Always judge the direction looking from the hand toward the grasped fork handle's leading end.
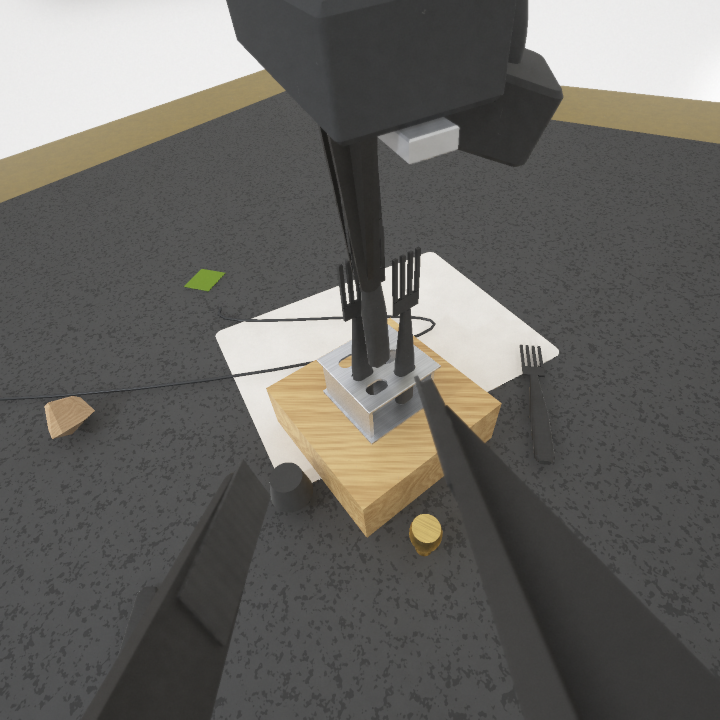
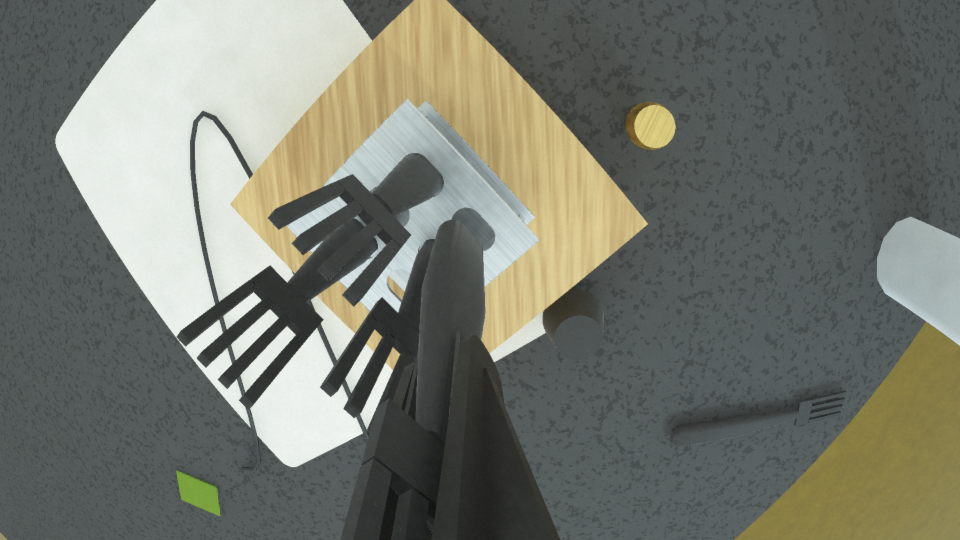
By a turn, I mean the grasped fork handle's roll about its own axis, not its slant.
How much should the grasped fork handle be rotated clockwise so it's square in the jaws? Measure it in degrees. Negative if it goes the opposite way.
13
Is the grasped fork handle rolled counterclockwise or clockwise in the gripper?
counterclockwise
